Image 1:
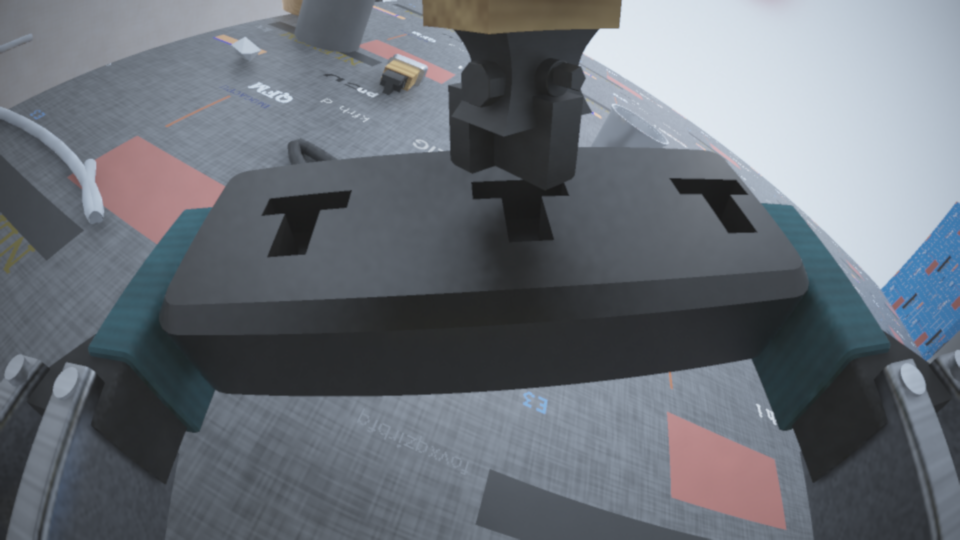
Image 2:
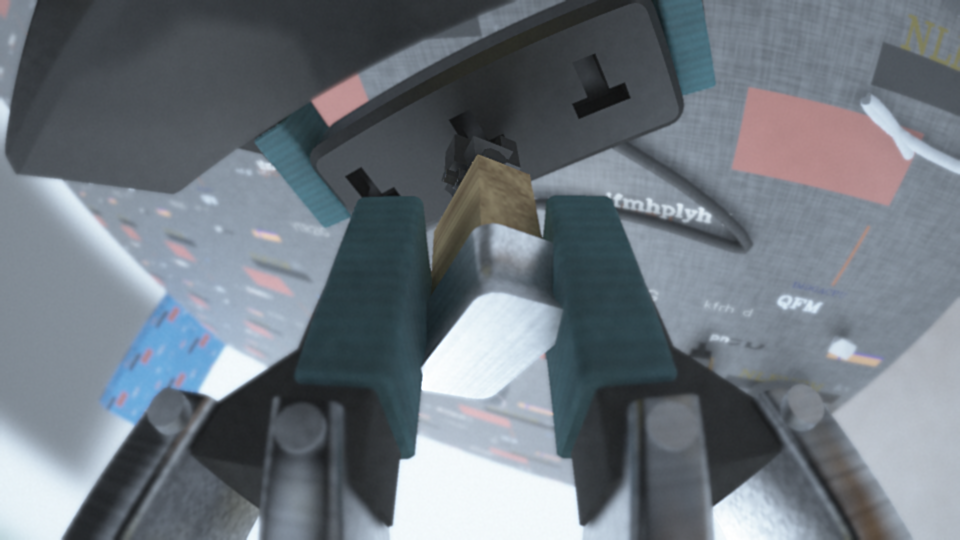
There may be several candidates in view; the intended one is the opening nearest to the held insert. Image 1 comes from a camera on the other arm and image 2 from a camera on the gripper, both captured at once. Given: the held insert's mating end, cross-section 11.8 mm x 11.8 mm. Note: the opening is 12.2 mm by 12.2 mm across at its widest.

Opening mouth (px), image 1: (524, 207)
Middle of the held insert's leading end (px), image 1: (522, 167)
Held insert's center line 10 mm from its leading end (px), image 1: (526, 83)
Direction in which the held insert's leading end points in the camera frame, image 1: [0.00, 0.79, 0.62]
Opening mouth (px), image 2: (473, 137)
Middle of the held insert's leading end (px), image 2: (476, 151)
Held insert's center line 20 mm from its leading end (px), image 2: (479, 217)
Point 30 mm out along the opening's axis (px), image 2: (469, 218)
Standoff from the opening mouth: 0.0050 m
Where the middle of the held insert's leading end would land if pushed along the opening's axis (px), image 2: (476, 141)
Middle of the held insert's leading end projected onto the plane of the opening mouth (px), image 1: (520, 201)

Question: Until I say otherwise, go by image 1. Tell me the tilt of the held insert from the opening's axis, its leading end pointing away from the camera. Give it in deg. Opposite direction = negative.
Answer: -7

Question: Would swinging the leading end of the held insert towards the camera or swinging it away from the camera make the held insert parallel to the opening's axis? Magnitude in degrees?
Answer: 7° away

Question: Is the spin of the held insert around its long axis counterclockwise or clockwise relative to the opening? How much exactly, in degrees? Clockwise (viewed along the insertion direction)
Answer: 36° counterclockwise

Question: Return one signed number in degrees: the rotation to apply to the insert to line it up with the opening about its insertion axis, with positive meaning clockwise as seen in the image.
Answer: 36

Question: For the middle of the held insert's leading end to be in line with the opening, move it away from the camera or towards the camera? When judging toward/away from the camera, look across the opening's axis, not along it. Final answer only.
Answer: Towards

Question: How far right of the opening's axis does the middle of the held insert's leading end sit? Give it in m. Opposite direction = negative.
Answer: -0.0005

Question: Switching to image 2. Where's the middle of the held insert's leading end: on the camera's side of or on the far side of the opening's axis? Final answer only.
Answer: Far side

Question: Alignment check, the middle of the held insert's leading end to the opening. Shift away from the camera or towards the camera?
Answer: Towards
